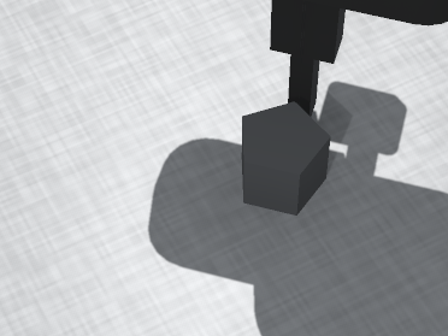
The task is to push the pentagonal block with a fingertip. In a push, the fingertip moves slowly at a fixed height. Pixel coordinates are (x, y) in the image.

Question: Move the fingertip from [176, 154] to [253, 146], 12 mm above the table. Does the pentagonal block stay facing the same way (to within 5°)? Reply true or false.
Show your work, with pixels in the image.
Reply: In the image, it goes mostly right.
The center of mass is at [281, 159]. Projected to the push's height, it's at [280, 166].
The push's line passes above the center of mass.
Pushing right, above the center of mass, turns it clockwise.
Answer: false
